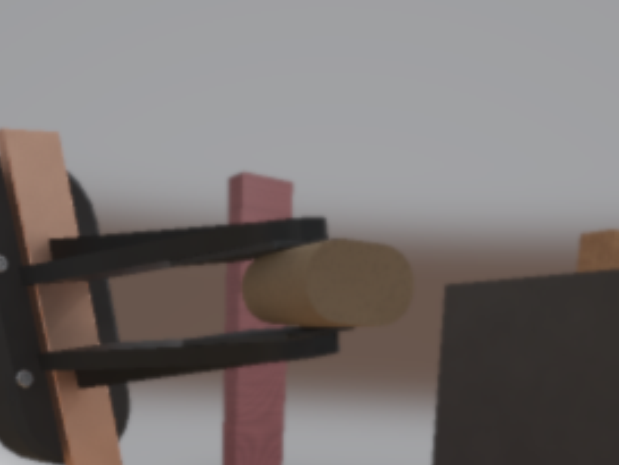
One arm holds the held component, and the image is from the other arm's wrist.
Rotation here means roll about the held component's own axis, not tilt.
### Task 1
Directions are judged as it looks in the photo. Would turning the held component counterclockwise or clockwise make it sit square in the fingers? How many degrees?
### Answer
11° counterclockwise
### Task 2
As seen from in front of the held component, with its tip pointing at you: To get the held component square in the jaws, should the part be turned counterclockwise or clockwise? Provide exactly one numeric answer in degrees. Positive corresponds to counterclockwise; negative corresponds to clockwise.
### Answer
+11
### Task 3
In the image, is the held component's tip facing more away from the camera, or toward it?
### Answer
Toward
